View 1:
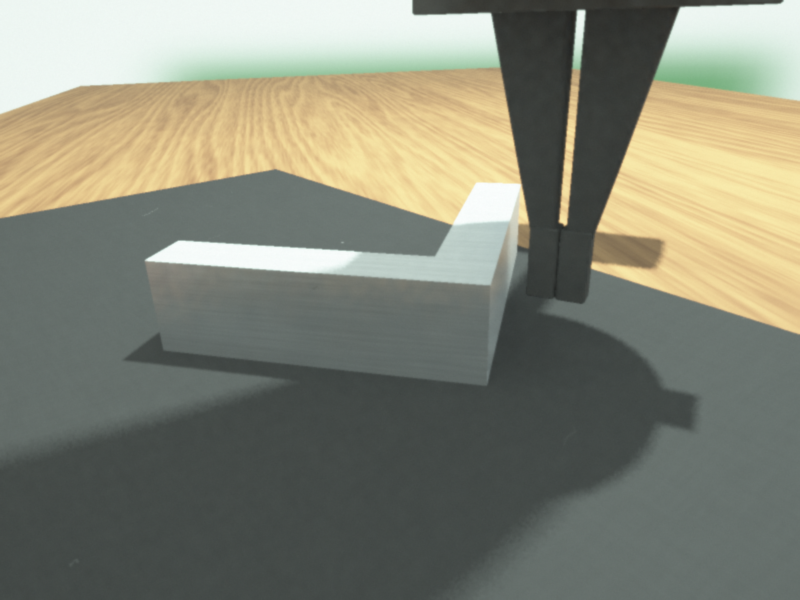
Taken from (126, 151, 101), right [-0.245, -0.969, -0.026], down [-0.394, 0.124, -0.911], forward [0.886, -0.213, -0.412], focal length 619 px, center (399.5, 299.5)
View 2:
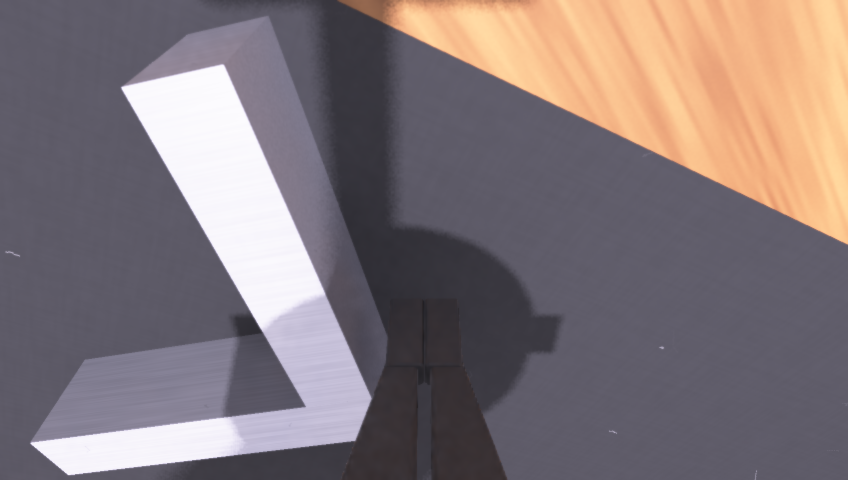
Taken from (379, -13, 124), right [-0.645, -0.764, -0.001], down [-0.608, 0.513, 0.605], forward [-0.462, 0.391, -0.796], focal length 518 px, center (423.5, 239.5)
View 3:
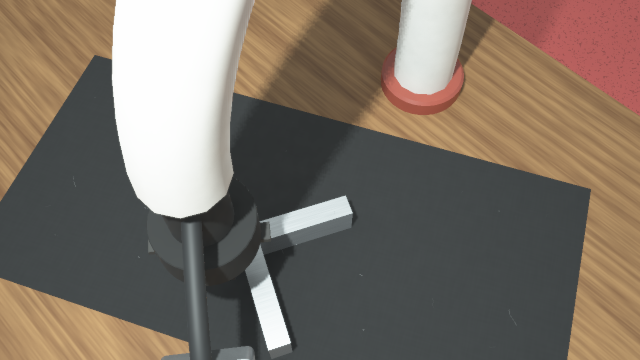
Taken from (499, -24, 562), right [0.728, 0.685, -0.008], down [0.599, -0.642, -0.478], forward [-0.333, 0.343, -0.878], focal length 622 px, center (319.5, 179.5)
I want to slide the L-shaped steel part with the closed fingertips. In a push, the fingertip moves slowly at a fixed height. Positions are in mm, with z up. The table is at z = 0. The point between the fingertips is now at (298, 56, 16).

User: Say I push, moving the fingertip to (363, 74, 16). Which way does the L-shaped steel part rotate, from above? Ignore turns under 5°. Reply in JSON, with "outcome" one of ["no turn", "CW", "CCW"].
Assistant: {"outcome": "CCW"}
